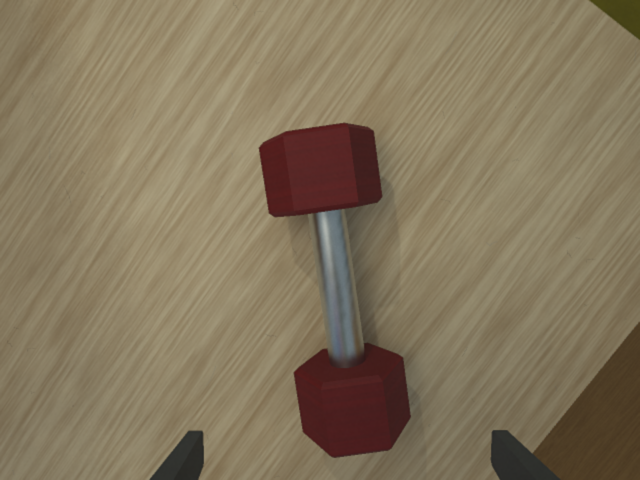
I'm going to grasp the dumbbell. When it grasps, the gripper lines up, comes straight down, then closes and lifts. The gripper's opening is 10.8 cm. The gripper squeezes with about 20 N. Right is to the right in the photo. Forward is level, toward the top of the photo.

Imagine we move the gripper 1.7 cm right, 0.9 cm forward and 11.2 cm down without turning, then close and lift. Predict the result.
It slips out of the fingers as they lift.

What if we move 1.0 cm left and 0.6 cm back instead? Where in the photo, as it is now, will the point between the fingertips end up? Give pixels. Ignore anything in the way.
(321, 461)

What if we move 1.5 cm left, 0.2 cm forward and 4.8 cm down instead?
(309, 386)
